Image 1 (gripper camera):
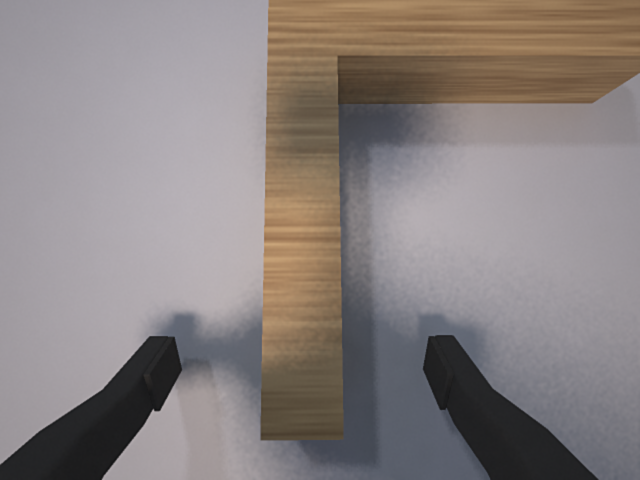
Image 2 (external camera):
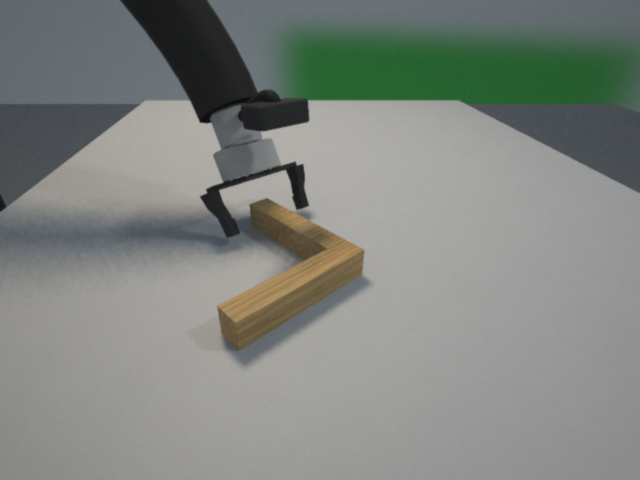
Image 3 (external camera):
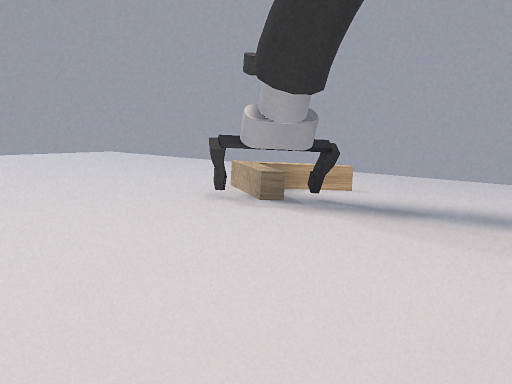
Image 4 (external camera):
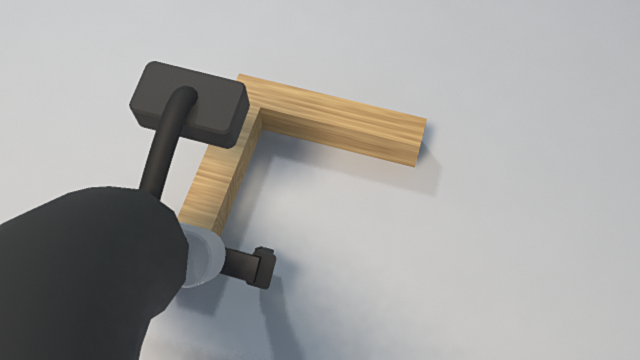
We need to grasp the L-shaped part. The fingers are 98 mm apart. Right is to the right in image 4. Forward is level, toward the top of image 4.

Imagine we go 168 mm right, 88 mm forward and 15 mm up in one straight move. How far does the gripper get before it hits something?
About 51 mm
